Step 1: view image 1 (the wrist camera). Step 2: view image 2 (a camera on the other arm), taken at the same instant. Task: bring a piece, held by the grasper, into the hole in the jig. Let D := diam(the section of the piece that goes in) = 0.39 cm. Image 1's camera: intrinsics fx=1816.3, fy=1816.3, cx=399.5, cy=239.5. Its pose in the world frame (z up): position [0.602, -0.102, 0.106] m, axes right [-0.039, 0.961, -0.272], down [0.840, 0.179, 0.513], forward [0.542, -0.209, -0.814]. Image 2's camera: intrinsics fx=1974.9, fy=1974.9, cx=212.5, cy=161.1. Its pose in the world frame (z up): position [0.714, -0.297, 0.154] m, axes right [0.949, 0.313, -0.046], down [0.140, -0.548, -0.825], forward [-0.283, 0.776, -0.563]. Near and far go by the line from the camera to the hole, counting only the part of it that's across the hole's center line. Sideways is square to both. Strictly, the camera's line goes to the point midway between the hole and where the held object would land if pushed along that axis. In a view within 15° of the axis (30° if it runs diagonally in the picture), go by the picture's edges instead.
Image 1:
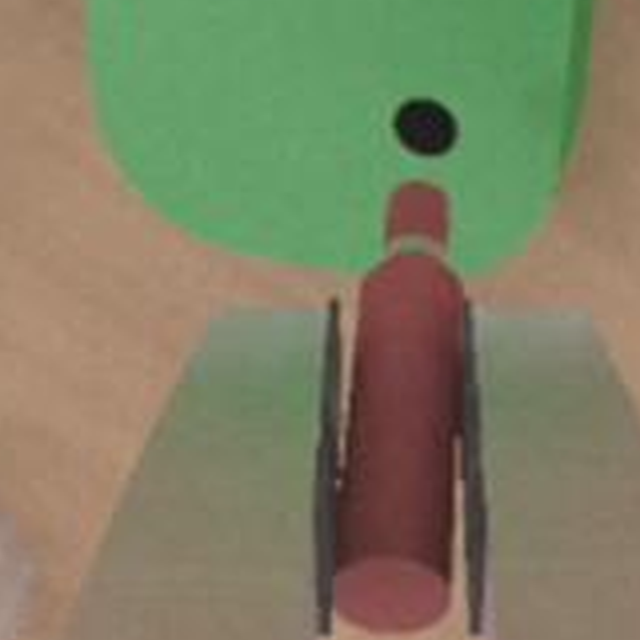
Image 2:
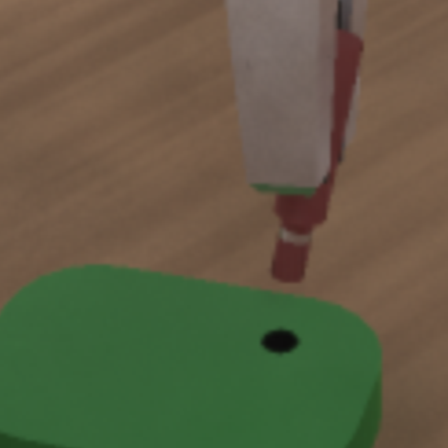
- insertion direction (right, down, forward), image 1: [0.27, -0.51, 0.81]
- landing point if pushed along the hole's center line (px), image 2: (288, 332)
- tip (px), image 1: (418, 203)
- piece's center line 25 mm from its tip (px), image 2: (328, 77)
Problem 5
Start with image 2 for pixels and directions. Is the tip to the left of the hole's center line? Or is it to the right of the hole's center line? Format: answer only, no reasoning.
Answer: right
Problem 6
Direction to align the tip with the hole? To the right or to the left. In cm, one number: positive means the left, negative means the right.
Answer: +0.10
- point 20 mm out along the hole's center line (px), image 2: (275, 202)
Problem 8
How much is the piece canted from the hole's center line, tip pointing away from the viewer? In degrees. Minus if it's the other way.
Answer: -9.8
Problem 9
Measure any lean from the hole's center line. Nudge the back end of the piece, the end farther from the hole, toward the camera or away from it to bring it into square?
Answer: Toward the camera
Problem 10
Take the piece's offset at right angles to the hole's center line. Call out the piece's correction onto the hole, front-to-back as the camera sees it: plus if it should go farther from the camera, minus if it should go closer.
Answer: -1.6 mm
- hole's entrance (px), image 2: (280, 341)
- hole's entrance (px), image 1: (425, 127)
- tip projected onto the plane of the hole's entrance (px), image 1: (452, 139)
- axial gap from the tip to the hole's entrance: 0.84 cm
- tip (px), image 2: (286, 275)
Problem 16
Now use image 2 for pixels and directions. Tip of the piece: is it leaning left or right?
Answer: Left.
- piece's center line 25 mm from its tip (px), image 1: (395, 522)
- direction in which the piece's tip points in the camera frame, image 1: [0.05, -0.66, 0.75]
